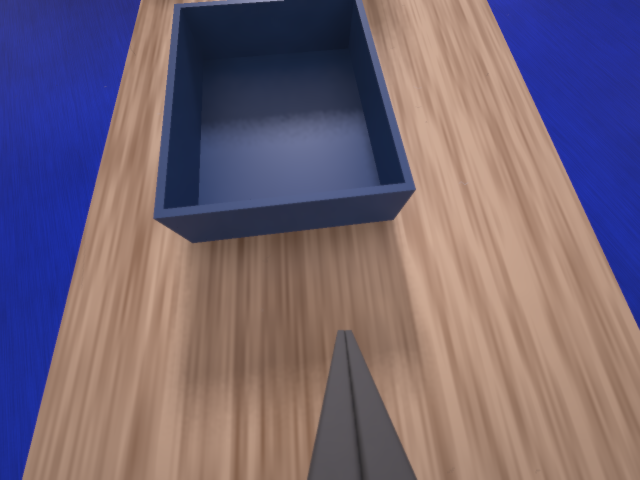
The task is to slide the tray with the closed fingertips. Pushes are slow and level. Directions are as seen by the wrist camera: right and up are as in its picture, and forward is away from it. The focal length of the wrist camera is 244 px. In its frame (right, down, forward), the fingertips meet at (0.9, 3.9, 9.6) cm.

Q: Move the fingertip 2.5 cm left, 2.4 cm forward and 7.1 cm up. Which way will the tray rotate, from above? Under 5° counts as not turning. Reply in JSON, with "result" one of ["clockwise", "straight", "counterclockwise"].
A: {"result": "straight"}

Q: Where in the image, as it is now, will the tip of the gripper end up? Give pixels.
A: (287, 175)

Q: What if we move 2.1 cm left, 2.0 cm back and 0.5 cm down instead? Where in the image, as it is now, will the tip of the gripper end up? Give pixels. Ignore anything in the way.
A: (280, 383)

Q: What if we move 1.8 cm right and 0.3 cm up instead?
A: (389, 331)
